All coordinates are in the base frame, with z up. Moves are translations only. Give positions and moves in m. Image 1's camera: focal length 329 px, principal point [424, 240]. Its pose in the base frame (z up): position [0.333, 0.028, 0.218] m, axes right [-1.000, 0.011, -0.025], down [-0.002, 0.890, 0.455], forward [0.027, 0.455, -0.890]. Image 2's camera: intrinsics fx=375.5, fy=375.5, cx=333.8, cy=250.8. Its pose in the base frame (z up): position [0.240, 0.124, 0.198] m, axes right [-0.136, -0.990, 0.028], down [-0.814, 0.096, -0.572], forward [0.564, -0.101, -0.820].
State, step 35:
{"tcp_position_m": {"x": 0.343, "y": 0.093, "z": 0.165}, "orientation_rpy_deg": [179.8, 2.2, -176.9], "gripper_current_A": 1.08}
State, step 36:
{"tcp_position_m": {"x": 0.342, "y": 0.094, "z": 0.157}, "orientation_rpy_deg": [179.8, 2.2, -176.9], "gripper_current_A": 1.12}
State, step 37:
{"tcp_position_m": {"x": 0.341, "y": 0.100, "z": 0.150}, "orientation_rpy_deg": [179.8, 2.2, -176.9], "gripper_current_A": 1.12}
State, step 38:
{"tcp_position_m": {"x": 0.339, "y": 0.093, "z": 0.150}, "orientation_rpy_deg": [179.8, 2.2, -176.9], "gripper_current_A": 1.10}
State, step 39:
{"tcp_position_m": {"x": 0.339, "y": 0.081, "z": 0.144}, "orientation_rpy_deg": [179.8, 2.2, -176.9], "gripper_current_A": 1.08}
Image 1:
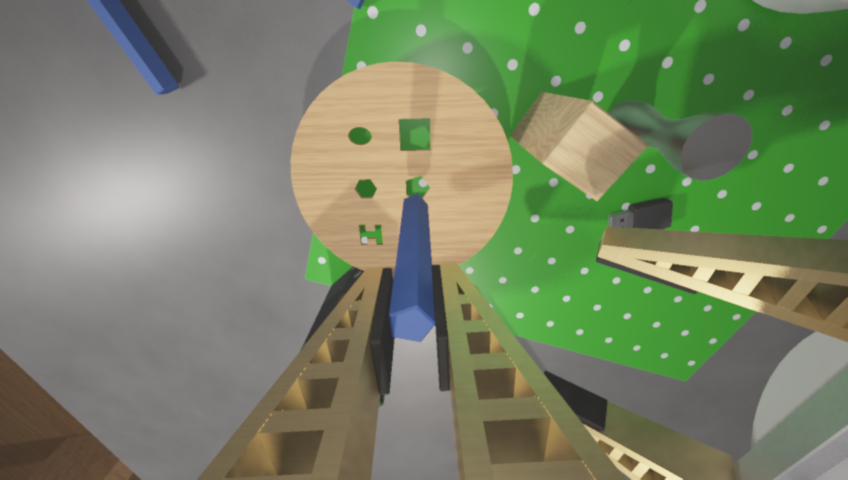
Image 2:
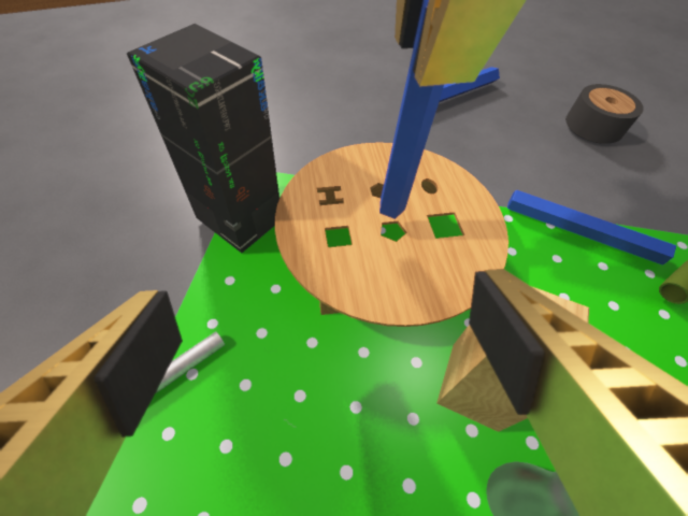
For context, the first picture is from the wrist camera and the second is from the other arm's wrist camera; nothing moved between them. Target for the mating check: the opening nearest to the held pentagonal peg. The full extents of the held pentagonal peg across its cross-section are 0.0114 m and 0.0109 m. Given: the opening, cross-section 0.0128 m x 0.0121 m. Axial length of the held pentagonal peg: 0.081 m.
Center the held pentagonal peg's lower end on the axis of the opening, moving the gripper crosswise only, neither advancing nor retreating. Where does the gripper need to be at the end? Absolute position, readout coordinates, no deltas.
{"x": 0.339, "y": 0.078, "z": 0.144}
